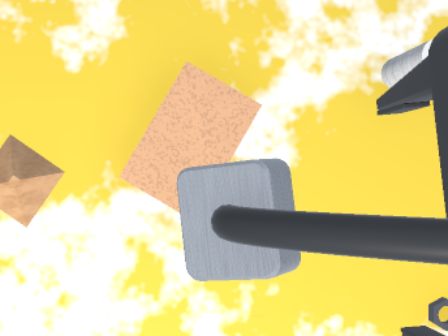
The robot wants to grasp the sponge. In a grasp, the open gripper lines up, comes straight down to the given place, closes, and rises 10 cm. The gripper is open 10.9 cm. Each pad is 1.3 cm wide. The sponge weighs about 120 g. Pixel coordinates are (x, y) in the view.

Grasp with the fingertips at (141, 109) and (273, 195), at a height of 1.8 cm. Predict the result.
It's held firmly, and lifts cleanly.
